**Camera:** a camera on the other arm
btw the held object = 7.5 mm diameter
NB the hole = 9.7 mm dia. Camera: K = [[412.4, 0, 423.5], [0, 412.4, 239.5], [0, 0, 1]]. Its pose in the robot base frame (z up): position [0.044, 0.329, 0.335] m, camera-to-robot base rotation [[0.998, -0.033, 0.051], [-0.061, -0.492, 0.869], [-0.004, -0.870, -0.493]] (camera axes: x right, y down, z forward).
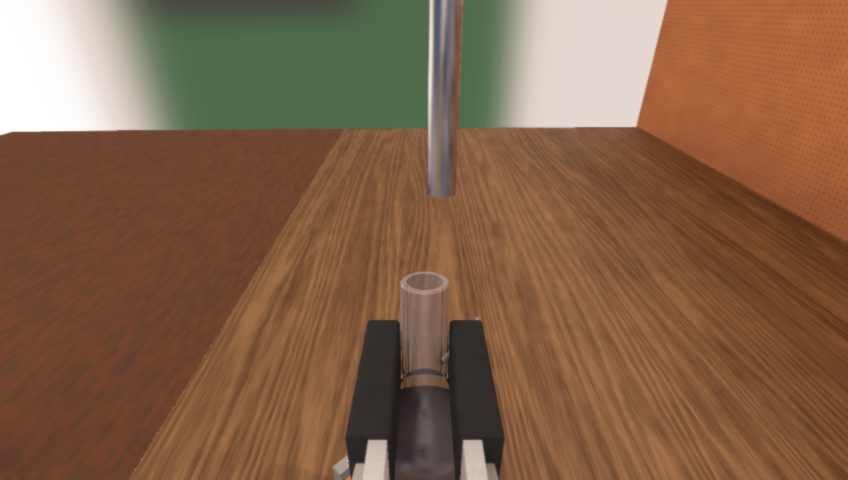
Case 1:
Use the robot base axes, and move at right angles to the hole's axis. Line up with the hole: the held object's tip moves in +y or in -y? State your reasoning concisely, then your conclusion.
Move right ≈ -4.1 mm, along [1.00, -0.08, 0.00]
Move away from the camera ≈ -7.2 mm, along [0.08, 0.98, -0.16]
y: -4.1 × -0.08 + -7.2 × 0.98 = -6.7 mm
=> -y

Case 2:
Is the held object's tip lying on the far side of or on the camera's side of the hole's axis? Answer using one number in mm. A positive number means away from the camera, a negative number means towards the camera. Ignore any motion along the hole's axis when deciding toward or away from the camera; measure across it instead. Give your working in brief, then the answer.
Tip at [441, 193], hole at [424, 281]
Gap along the axis ≈ 22.0 mm
Pushed straight in, it lands at [440, 270]
Its miss has a component of 11.4 px away from the camera
Scale that way ≈ 1.59 px/mm
Offset = 11.4 / 1.59 = 7.2 mm
=> +7.2

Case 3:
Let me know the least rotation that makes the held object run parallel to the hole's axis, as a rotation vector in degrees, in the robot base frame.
[-1, 0, 0]

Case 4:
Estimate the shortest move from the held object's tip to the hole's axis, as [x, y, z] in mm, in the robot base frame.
[-4.7, -6.7, 1.1]

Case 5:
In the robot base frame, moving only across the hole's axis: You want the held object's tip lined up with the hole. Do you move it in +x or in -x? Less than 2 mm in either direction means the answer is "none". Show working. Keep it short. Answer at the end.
Move right ≈ -4.1 mm, along [1.00, -0.08, 0.00]
Move away from the camera ≈ -7.2 mm, along [0.08, 0.98, -0.16]
x: -4.1 × 1.0 + -7.2 × 0.08 = -4.7 mm
=> -x

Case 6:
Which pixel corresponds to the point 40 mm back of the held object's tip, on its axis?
[445, 21]

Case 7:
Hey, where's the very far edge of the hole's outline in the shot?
[425, 273]

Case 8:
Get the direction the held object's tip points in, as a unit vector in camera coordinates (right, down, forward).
[-0.01, 0.93, 0.37]

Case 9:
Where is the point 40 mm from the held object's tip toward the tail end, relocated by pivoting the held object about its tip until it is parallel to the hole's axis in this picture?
[443, 21]

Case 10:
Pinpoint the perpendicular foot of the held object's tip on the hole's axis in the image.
[424, 200]
